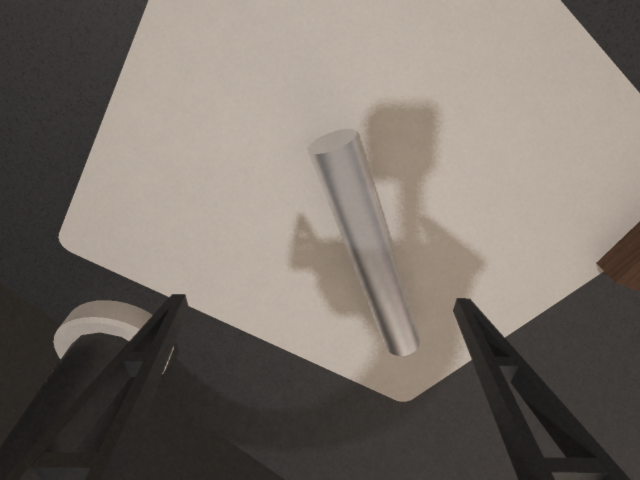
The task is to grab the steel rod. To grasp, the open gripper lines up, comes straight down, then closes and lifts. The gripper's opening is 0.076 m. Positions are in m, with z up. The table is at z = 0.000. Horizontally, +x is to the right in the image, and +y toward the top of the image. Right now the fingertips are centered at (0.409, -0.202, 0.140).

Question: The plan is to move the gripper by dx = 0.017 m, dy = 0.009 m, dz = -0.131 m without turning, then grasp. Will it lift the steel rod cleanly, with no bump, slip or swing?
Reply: No.

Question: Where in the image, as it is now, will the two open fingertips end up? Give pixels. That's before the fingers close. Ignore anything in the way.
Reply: (283, 125) and (418, 127)

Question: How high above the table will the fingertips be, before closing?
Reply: 0.009 m

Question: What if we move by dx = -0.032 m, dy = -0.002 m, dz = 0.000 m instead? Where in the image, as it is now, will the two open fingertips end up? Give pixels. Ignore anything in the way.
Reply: (76, 305) and (341, 309)

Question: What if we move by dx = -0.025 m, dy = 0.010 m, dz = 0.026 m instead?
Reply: (22, 352) and (385, 357)

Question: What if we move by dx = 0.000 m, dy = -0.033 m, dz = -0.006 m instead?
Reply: (212, 358) and (429, 361)
